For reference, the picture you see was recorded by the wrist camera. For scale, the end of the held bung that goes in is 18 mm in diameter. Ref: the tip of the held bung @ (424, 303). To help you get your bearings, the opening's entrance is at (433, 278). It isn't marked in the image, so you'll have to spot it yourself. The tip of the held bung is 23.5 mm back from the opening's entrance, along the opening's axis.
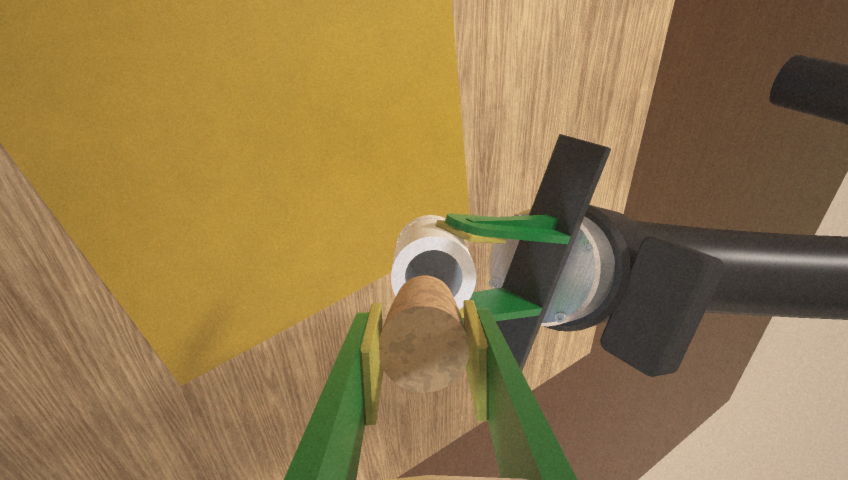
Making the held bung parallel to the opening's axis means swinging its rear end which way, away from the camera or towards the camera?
away
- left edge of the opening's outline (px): (404, 280)
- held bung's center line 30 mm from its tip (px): (423, 348)
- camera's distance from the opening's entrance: 15.5 cm
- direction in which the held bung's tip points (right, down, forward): [0.01, -0.19, 0.98]
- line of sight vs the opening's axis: 17 degrees
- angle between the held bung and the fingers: 2 degrees
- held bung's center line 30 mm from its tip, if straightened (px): (426, 352)
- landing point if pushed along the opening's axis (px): (423, 277)
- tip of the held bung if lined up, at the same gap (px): (436, 303)
